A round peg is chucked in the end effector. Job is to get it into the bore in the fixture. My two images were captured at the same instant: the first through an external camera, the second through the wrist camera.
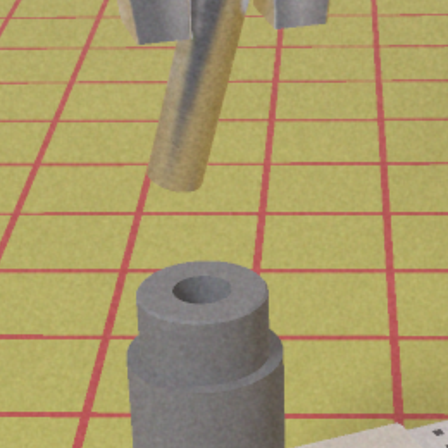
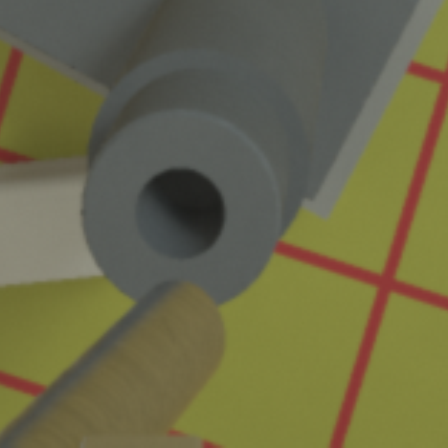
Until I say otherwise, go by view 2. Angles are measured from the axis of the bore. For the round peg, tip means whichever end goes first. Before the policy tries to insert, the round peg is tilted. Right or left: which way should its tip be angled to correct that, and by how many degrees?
Left, 15 degrees
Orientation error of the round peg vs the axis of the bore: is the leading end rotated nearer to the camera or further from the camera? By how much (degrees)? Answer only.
Further, 5°
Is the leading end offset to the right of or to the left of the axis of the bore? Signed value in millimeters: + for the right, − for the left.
3
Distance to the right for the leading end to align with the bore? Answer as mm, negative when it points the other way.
-3
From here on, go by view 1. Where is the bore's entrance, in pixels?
(202, 289)
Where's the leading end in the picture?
(174, 176)
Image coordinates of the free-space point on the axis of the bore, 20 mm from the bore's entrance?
(196, 161)
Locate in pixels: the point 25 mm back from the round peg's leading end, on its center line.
(214, 13)
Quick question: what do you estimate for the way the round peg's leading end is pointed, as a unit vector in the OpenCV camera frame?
[-0.24, 0.80, 0.55]
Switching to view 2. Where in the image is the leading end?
(178, 334)
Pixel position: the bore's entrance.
(180, 213)
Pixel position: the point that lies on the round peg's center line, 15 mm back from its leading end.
(89, 432)
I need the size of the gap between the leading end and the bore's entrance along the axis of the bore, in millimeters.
18 mm
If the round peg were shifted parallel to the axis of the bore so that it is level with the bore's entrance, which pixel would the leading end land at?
(213, 215)
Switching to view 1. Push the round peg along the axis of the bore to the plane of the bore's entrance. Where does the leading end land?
(180, 292)
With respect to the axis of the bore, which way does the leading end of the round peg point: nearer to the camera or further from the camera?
Further
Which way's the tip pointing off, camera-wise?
Away from the camera.
